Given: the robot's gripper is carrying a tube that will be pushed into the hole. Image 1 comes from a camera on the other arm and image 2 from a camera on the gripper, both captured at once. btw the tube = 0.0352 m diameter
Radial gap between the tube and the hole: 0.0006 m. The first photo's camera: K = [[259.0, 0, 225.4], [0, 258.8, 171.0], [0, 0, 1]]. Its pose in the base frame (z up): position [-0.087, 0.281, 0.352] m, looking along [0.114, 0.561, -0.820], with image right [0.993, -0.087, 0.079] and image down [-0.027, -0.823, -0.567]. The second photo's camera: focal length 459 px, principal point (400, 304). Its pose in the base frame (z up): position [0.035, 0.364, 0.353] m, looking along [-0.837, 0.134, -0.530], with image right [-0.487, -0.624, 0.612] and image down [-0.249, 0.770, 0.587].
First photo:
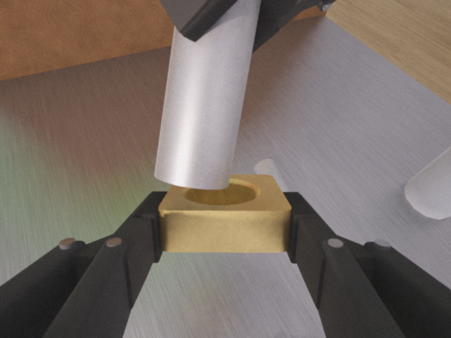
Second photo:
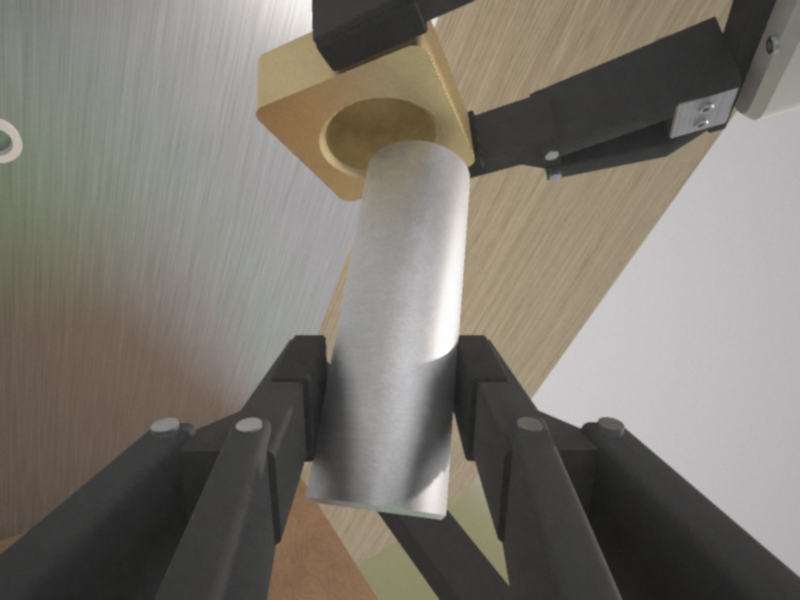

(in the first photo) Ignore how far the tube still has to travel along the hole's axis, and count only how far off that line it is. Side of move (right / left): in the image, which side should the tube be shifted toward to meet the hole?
Right

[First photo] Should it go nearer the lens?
No

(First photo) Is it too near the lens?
Yes

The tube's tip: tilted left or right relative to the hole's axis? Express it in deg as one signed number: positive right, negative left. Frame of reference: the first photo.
-10

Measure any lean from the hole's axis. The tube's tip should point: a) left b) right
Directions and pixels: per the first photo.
b

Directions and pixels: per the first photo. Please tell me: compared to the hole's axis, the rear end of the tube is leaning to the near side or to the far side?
far side

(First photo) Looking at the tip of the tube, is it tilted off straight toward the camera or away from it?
Toward

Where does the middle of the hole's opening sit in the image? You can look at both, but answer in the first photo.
(220, 189)

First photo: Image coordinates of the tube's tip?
(192, 179)

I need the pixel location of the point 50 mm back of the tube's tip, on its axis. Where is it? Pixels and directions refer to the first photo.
(208, 72)

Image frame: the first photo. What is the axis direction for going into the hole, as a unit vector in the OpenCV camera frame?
[-0.01, 0.96, 0.27]

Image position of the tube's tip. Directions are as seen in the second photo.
(418, 178)

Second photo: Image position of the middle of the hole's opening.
(381, 143)

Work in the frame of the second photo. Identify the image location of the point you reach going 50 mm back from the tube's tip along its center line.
(400, 310)

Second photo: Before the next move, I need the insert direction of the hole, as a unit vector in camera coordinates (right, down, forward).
[-0.07, -0.94, 0.32]

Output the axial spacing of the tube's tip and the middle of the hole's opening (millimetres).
7 mm

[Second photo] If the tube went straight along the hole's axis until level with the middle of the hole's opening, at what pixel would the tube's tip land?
(416, 160)

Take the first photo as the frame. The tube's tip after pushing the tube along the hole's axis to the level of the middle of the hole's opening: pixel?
(192, 194)

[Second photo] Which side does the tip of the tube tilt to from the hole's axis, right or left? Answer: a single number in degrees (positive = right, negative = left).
11

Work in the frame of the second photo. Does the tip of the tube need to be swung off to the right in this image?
No.
